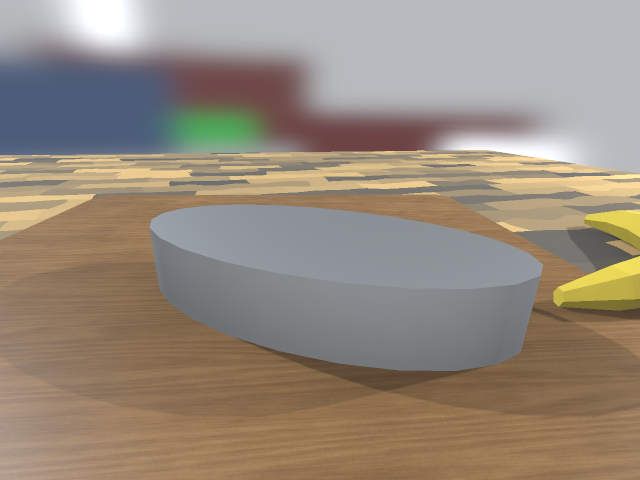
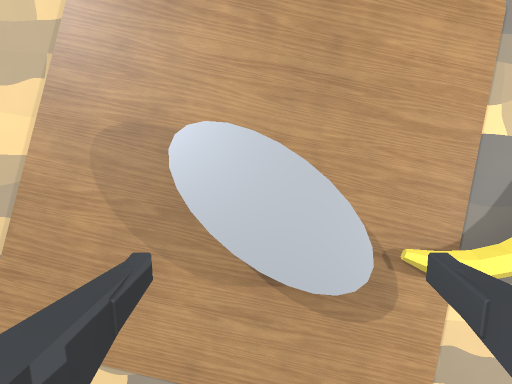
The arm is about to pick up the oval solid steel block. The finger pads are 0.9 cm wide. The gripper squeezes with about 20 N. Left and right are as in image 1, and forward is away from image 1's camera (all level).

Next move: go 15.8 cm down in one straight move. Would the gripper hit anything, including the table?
Yes.
